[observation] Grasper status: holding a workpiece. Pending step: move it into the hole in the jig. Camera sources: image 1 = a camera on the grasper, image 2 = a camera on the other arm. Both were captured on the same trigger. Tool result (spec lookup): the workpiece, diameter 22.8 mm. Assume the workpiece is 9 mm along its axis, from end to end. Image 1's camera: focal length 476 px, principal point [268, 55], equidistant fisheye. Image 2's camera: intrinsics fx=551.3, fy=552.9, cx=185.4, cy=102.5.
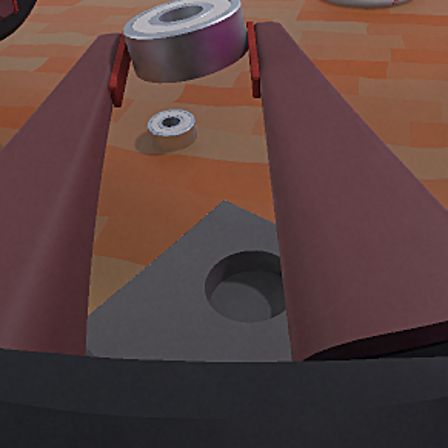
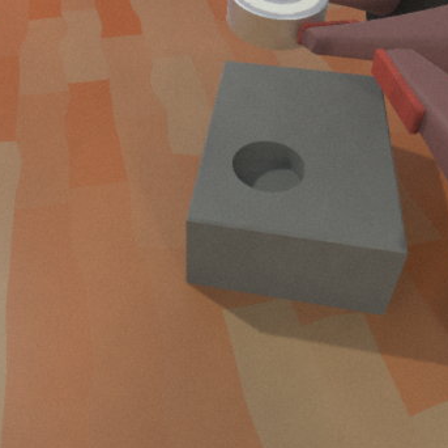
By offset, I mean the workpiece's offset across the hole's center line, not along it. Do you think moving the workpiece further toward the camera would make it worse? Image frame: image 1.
No

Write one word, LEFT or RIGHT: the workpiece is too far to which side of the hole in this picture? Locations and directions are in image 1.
LEFT

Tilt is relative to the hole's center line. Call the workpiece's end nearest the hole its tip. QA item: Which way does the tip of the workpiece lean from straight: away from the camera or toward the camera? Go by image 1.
The tip leans 4° toward the camera.

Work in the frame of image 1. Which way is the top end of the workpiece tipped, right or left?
It's tipped left.

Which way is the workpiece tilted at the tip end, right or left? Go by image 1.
Right
